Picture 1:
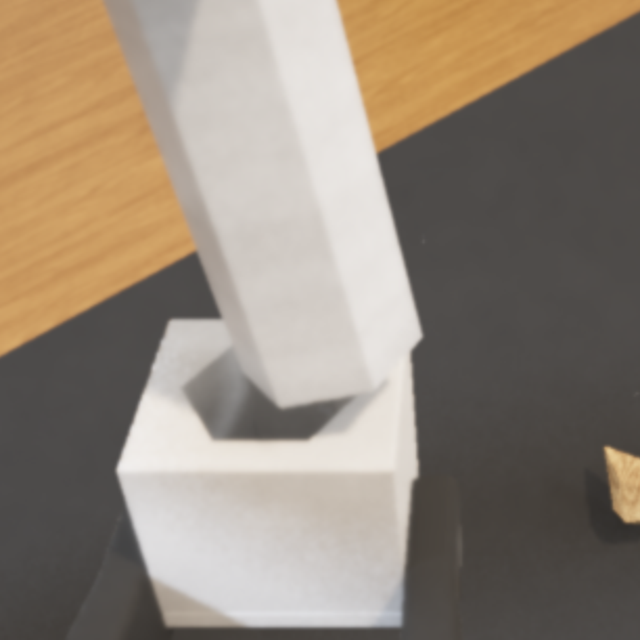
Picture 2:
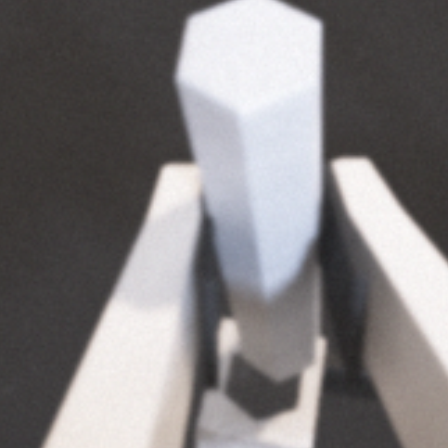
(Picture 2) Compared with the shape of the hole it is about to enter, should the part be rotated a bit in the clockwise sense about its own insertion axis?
Yes
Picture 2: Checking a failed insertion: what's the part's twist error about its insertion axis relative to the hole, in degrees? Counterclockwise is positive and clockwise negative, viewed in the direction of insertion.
4°
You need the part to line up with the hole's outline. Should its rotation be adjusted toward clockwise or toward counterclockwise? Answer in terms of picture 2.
It should be adjusted toward clockwise.
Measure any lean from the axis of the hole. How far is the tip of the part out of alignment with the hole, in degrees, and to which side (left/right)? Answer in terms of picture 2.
6 degrees, right
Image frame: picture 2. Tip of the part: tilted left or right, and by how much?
Right by 6°
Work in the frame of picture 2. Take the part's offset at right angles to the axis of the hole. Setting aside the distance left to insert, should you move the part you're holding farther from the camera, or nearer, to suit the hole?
Nearer
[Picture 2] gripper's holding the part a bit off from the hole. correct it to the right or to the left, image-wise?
to the left
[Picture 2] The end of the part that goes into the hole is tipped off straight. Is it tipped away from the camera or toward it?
away
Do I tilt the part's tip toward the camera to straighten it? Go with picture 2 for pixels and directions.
Yes.
